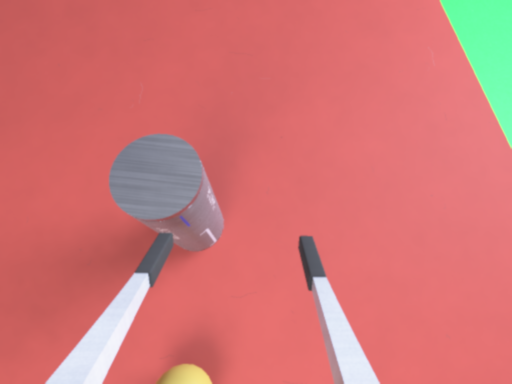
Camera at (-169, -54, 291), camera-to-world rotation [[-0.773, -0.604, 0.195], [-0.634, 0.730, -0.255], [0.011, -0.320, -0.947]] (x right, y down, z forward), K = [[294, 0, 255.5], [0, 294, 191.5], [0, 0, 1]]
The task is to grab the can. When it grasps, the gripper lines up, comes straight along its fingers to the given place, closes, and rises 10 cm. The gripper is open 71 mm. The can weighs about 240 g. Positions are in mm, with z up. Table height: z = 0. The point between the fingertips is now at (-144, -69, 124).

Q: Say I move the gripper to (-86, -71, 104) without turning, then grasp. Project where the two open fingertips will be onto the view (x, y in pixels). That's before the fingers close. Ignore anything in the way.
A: (120, 186) and (225, 189)

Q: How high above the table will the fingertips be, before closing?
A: 104 mm

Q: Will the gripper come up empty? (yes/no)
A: no
